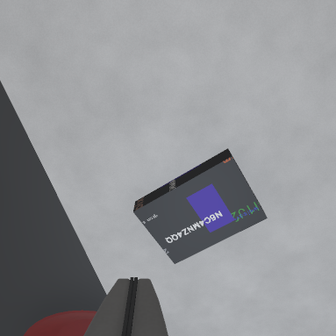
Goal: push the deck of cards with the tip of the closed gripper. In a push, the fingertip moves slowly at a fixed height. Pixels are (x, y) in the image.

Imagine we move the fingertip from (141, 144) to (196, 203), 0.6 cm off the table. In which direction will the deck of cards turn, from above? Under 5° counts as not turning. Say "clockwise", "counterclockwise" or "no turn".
no turn
